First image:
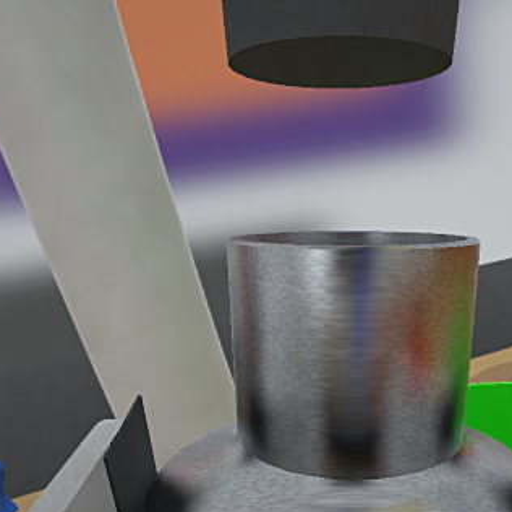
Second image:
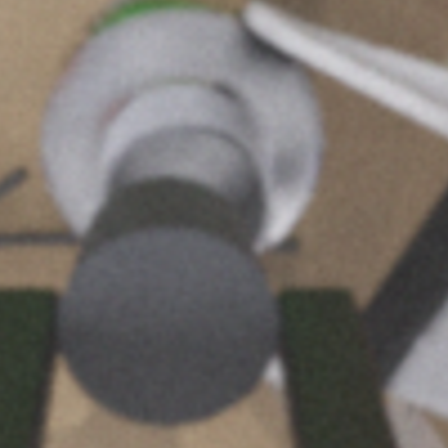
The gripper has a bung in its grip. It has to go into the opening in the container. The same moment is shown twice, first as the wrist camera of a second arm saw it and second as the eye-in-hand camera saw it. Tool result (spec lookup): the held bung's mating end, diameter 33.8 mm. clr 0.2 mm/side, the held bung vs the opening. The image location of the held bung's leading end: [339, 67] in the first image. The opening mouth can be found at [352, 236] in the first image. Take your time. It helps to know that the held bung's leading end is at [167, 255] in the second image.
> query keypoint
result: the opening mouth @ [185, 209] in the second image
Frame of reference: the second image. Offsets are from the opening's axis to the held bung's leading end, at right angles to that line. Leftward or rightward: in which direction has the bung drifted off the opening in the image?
Leftward

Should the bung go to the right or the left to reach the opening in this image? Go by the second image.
The right

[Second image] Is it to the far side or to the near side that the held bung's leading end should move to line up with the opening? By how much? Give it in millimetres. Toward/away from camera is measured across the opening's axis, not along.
0.0 mm

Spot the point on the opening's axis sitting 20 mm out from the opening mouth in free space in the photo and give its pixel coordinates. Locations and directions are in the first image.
[355, 89]

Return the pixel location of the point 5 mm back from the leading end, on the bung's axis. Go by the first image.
[339, 27]

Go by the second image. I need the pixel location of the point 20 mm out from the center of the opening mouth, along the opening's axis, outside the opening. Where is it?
[188, 247]

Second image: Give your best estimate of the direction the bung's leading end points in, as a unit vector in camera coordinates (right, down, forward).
[-0.01, -0.36, 0.93]

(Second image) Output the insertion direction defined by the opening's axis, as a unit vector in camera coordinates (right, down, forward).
[-0.01, -0.36, 0.93]

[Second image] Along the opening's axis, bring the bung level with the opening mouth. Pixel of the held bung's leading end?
[166, 210]

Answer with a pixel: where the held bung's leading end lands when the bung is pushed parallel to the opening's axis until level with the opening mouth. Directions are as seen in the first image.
[338, 235]

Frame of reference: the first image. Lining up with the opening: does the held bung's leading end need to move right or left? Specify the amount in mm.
right, 2.3 mm

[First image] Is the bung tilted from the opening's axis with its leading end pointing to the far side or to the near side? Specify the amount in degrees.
0°

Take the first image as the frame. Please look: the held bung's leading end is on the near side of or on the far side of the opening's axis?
far side
